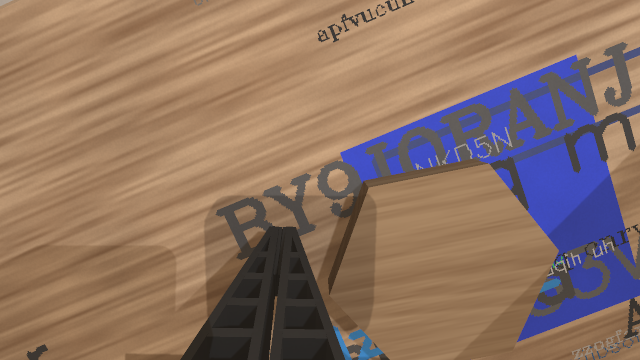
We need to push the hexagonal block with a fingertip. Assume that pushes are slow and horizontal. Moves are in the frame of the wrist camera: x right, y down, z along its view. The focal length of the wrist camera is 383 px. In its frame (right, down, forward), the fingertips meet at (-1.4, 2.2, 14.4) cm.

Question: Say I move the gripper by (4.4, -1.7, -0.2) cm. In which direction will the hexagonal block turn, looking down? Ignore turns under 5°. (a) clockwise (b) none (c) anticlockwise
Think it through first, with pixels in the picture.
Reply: The push goes from (282, 237) to (400, 192).
In the picture, it goes mostly right.
The center of mass is at (437, 265).
The push's line passes above the center of mass.
Pushing right, above the center of mass, turns it clockwise.
Answer: a
